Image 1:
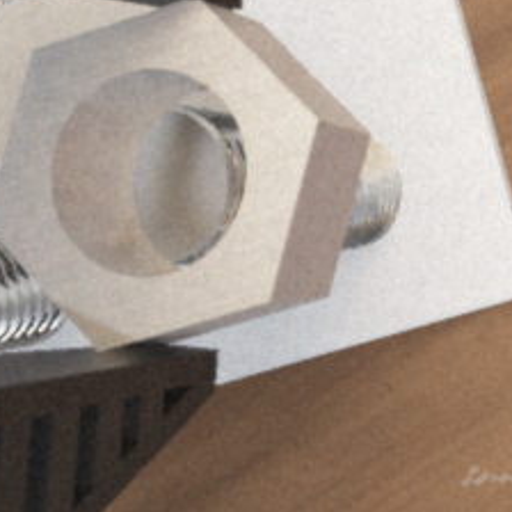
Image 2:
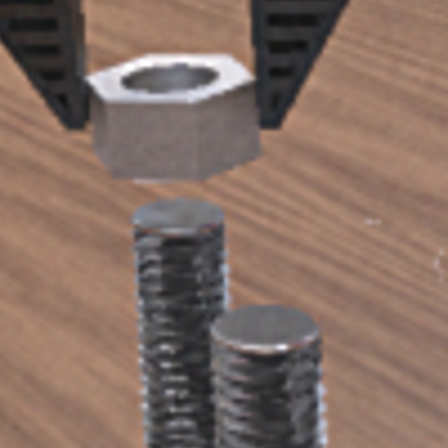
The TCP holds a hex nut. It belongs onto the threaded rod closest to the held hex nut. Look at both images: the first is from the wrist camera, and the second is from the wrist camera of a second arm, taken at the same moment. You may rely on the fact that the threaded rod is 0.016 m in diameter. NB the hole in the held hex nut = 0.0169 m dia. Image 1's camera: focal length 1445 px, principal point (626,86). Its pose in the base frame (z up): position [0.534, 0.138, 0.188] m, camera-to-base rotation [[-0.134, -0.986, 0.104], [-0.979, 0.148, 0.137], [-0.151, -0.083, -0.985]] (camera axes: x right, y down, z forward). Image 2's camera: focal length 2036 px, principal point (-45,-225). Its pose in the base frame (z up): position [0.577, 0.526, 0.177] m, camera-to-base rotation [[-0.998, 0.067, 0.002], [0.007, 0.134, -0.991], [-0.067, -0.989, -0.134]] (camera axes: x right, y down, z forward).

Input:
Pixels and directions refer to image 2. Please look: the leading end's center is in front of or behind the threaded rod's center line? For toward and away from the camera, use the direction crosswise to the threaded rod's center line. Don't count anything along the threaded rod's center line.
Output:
behind
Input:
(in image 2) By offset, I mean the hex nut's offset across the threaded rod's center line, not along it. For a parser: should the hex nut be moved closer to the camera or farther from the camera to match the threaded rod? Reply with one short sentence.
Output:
It should be moved closer to the camera.
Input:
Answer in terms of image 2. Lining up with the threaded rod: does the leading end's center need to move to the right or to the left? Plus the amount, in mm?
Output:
0.3 mm left
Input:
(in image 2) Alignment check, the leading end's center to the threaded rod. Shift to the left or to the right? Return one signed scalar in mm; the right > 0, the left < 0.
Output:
-0.3
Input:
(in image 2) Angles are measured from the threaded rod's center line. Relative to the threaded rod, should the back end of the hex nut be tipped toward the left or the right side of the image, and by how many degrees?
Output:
Toward the right side, 2 degrees
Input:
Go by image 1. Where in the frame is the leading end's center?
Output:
(220,181)
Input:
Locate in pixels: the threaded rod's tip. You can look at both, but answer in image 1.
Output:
(156,184)
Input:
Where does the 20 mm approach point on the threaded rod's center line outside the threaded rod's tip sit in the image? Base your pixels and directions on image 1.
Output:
(41,180)
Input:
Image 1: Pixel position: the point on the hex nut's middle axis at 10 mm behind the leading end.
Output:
(168,174)
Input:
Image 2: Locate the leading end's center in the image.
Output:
(176,155)
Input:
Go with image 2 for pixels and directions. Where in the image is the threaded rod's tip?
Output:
(178,213)
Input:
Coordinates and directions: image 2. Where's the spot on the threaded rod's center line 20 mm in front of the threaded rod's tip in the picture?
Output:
(171,96)
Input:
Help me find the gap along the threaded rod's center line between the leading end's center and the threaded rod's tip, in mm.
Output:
6.7
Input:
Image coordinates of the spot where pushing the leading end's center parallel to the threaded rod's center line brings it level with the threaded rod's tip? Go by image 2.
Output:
(178,193)
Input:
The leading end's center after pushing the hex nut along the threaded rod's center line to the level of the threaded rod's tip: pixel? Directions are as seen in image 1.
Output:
(250,182)
